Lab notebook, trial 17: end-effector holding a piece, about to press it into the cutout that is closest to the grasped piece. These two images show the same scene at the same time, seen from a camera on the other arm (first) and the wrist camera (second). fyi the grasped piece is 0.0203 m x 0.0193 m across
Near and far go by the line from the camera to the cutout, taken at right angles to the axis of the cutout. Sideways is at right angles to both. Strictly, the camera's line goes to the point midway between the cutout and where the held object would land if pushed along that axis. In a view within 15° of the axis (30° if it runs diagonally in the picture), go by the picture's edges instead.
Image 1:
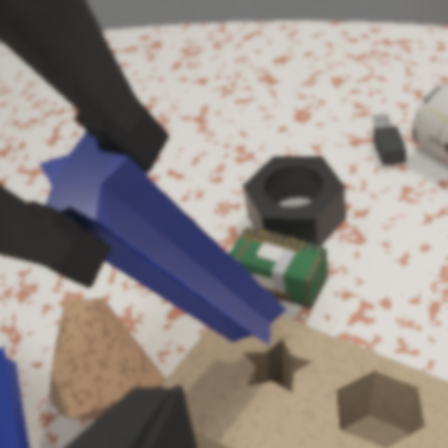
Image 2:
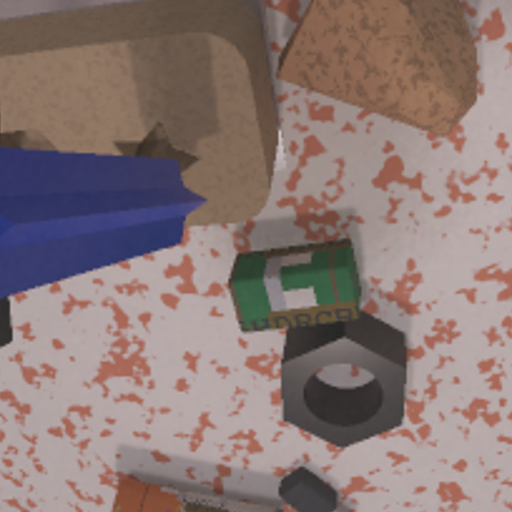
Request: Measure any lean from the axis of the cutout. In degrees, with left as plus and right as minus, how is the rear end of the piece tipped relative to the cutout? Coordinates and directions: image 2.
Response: +15°
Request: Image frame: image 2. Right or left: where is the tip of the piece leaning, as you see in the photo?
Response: right
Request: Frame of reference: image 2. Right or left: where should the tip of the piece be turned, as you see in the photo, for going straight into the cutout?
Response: left
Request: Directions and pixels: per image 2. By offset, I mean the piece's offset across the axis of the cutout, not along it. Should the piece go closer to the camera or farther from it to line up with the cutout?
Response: Farther
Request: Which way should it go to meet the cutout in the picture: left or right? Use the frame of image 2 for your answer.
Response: Left
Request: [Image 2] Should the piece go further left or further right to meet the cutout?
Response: left
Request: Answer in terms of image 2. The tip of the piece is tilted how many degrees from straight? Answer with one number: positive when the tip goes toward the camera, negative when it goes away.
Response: -29°
